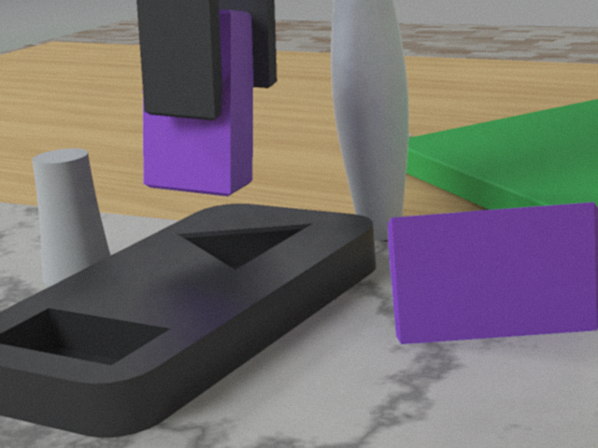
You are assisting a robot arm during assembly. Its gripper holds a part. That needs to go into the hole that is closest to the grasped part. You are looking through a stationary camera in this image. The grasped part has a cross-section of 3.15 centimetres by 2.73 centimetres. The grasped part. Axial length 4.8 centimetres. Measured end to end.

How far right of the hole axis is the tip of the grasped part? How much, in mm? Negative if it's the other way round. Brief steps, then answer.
Tip at [208, 189], hole at [241, 241]
Gap along the axis ≈ 14.1 mm
Pushed straight in, it lands at [214, 238]
Its miss has a component of 26.6 px left
Scale that way ≈ 3.69 px/mm
Offset = 26.6 / 3.69 = 7.2 mm
Answer: -7.2

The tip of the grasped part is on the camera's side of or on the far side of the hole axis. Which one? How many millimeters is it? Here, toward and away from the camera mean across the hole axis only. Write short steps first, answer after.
Tip at [208, 189], hole at [241, 241]
Gap along the axis ≈ 14.1 mm
Pushed straight in, it lands at [214, 238]
Its miss has a component of 5.8 px away from the camera
Scale that way ≈ 1.16 px/mm
Offset = 5.8 / 1.16 = 5.0 mm
Answer: 5.0 mm to the far side

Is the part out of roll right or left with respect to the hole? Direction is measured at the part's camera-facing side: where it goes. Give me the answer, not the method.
Right

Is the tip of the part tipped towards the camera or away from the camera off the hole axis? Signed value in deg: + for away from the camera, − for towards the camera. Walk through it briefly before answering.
If it were straight, the part would be seen about 74° from end-on
It's seen about 83° from end-on
Its tail end leans 83 - 74 = 9° away from the camera, so its tip points towards the camera
Answer: -9

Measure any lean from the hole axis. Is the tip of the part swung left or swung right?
It's swung left.
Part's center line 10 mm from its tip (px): [208, 152]
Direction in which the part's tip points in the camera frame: [-0.01, 0.99, 0.15]
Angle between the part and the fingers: 12 degrees
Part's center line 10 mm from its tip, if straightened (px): [204, 153]
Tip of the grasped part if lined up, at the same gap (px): [236, 191]
